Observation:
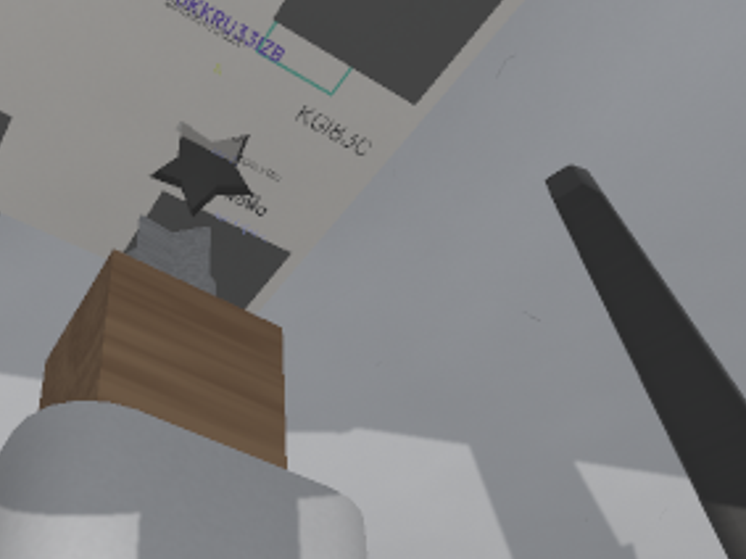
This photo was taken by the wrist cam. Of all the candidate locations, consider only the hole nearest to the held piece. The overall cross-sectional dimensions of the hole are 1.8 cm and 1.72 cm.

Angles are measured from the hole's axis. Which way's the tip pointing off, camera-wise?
Away from the camera.
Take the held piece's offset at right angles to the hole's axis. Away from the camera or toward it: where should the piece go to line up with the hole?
Away from it
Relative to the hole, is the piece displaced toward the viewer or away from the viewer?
Toward the viewer
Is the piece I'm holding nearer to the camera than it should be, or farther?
It's nearer than it should be.
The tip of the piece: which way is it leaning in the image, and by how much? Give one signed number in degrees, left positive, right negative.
-2.1°
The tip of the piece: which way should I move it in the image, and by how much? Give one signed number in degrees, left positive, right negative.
2.1°
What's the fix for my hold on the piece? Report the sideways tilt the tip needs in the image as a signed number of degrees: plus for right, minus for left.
-2.1°
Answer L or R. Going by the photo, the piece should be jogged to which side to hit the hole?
R
